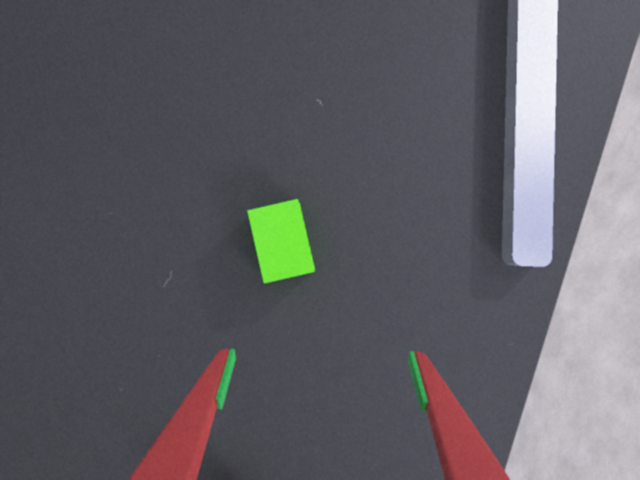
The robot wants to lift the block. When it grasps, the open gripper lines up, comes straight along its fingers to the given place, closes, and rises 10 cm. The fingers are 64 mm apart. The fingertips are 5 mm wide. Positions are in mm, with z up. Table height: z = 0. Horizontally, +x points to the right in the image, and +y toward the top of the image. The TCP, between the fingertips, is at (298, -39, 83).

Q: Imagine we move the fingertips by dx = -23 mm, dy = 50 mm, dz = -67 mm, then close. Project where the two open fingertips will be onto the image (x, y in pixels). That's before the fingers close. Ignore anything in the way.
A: (221, 228) and (338, 229)

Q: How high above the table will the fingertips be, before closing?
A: 16 mm

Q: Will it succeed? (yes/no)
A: yes
